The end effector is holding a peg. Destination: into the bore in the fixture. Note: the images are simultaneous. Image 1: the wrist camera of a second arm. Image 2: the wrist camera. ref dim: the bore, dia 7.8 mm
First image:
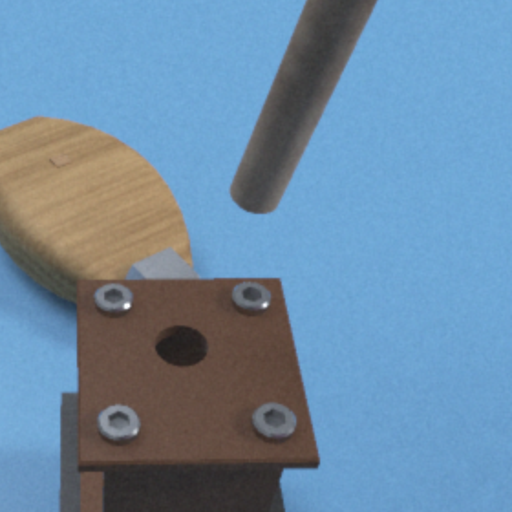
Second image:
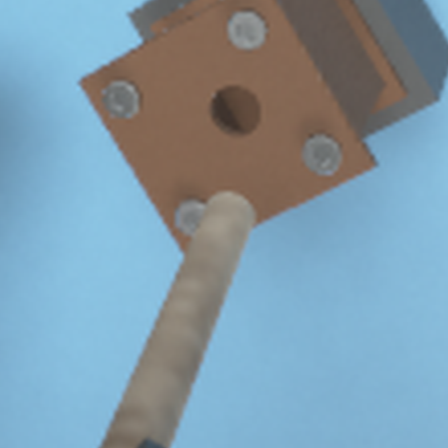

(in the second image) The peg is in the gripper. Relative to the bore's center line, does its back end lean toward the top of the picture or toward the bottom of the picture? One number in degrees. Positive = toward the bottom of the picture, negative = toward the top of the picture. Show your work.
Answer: Leading end at (231, 211)
30 mm back along its center line: (164, 375)
If it were straight, that would be at (150, 330)
The difference has a component of 46.2 px toward the bottom of the picture
At about 8.91 px/mm, that's 46.2 / 8.91 = 5.2 mm
Its back end leans asin(5.2 / 30) = 10° that way, so its leading end points toward the top of the picture
=> 10

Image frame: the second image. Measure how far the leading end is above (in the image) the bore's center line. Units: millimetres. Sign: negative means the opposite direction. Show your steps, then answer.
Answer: Leading end at (231, 211), bore at (235, 111)
Gap along the axis ≈ 24.3 mm
Pushed straight in, it lands at (277, 143)
Its miss has a component of 28.1 px toward the bottom of the picture
Scale that way ≈ 6.58 px/mm
Offset = 28.1 / 6.58 = 4.3 mm
=> -4.3

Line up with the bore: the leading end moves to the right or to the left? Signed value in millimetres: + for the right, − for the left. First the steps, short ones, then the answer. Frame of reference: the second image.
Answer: Leading end at (231, 211), bore at (235, 111)
Gap along the axis ≈ 24.3 mm
Pushed straight in, it lands at (277, 143)
Its miss has a component of 42.1 px to the right
Scale that way ≈ 6.75 px/mm
Offset = 42.1 / 6.75 = 6.2 mm
=> -6.2

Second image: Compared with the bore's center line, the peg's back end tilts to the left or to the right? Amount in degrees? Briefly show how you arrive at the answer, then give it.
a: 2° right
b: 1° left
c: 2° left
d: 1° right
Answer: Leading end at (231, 211)
30 mm back along its center line: (164, 375)
If it were straight, that would be at (150, 330)
The difference has a component of 12.0 px to the right
At about 9.39 px/mm, that's 12.0 / 9.39 = 1.3 mm
Its back end leans asin(1.3 / 30) = 2° that way, so its leading end points to the left
=> a
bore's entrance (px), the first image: (181, 345)
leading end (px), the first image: (252, 198)
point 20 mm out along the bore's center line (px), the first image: (195, 242)
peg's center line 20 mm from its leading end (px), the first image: (317, 53)
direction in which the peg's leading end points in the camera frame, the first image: [-0.17, 0.55, 0.82]
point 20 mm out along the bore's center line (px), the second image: (193, 161)
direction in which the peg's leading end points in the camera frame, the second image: [0.22, -0.37, 0.90]
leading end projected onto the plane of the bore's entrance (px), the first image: (226, 329)

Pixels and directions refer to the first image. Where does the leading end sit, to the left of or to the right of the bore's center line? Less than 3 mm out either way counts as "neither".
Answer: right
